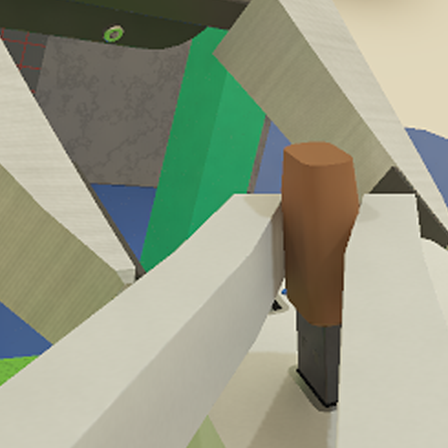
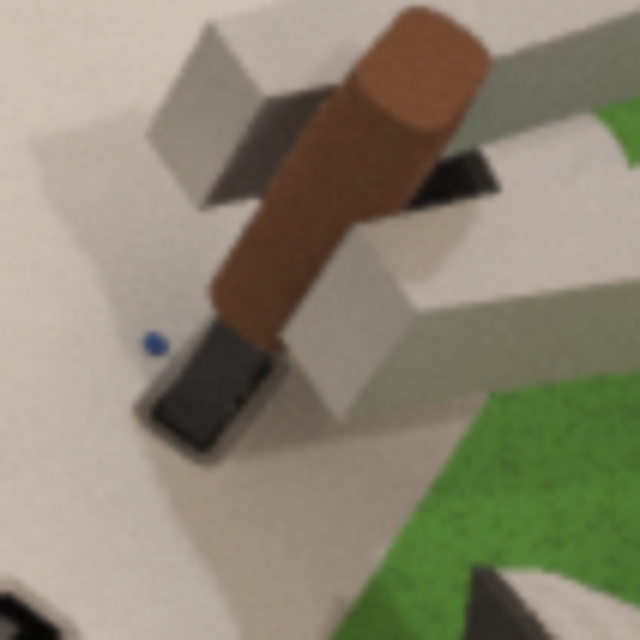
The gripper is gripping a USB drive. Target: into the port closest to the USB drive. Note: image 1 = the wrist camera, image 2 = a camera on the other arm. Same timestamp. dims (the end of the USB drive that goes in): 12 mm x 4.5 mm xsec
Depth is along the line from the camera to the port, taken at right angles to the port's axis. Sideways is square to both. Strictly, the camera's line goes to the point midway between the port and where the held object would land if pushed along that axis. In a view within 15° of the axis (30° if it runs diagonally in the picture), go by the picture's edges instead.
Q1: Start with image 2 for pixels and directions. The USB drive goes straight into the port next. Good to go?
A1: Yes. It's lined up and straight, so slide it straight in.

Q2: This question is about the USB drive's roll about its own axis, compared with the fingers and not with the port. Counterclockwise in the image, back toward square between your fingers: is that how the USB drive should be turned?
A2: No

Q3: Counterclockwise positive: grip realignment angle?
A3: -29°
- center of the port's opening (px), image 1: (326, 383)
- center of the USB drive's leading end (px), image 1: (326, 382)
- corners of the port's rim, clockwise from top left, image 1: (294, 369), (327, 361), (360, 399), (324, 408)
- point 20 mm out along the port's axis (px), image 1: (322, 254)
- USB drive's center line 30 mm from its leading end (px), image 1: (318, 185)
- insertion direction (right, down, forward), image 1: [-0.01, 0.97, 0.24]
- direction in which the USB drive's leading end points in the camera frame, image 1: [0.00, 0.97, 0.24]
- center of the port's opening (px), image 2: (213, 388)
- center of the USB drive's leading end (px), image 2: (214, 387)
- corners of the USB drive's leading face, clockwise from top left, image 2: (224, 327), (272, 361), (203, 450), (153, 413)
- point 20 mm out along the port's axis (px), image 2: (326, 213)
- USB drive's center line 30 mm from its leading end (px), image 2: (392, 114)
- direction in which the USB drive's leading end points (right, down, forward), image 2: [-0.32, 0.62, 0.72]
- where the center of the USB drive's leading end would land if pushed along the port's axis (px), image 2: (213, 388)
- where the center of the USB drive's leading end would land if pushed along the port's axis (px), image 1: (326, 383)

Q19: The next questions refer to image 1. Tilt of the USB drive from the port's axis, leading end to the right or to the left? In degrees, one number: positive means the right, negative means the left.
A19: 0
